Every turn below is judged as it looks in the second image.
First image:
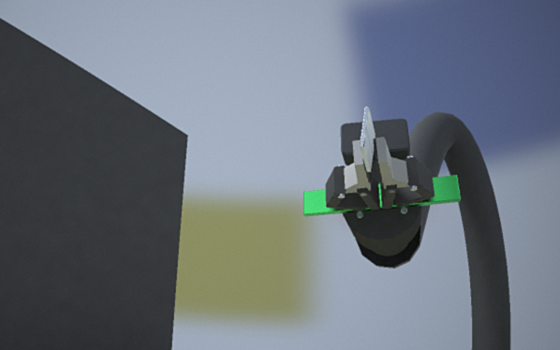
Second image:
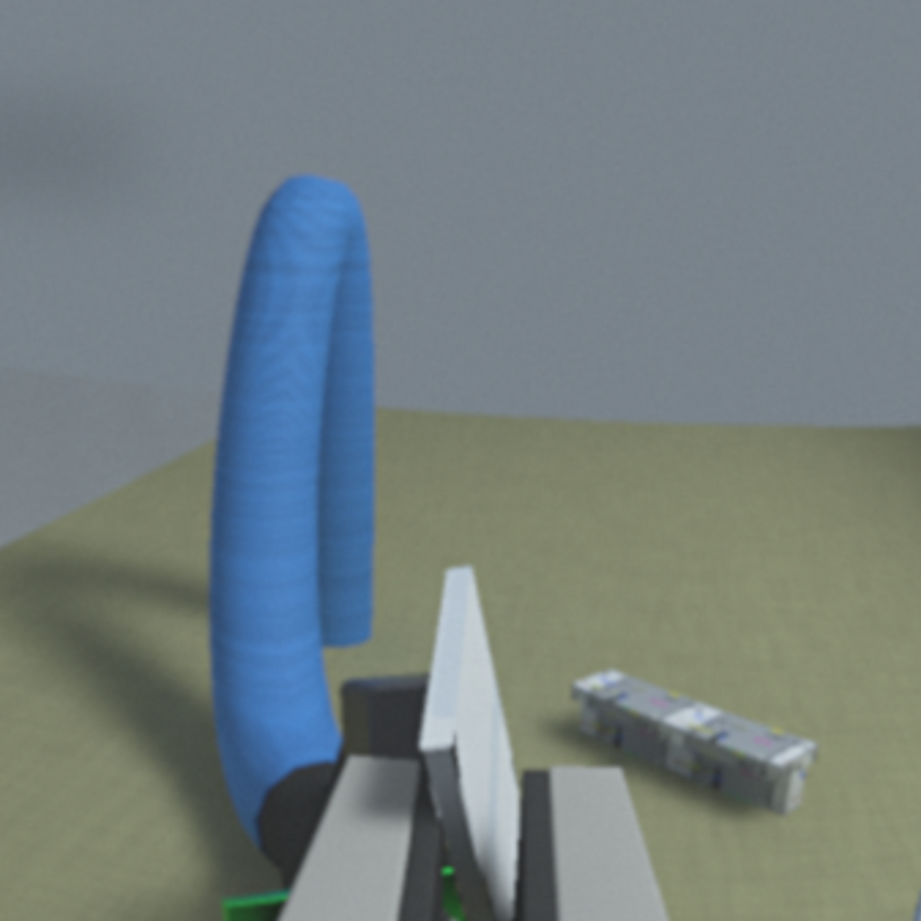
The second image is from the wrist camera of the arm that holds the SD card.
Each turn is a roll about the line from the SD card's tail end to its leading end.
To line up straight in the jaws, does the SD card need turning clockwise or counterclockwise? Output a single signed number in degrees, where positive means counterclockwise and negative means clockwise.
-13
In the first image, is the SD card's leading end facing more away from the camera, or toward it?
toward
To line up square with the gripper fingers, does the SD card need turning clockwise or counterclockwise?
clockwise
